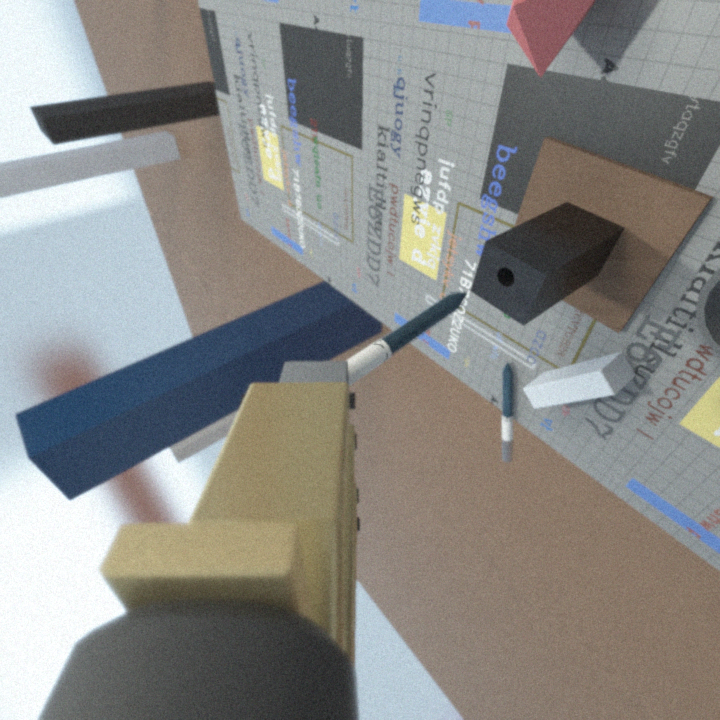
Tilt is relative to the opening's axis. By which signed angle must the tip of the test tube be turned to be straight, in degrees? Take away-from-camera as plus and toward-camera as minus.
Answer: +3°
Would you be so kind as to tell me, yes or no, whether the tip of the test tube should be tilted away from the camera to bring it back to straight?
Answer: Yes
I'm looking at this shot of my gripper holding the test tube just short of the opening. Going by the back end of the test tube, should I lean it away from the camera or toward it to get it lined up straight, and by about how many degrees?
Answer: Toward the camera, 3°
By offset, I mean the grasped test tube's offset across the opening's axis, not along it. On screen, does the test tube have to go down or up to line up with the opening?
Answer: Down
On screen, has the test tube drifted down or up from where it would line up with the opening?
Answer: Up
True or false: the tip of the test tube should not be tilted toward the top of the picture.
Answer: True
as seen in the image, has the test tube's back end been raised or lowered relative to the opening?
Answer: it's been lowered.
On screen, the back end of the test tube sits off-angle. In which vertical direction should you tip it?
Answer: Up
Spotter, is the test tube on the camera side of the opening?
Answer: No
